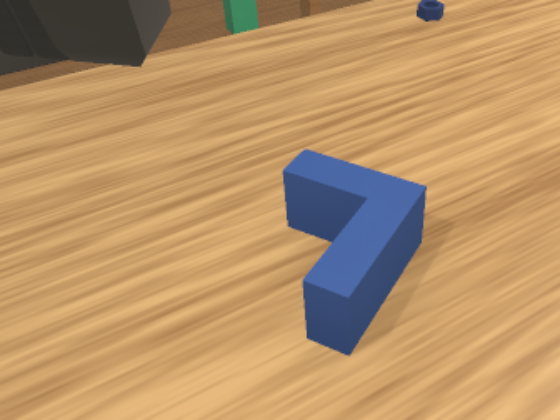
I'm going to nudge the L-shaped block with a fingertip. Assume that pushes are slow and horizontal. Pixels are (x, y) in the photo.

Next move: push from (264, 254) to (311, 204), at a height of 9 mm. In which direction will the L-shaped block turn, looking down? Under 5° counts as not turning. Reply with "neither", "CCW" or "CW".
CW
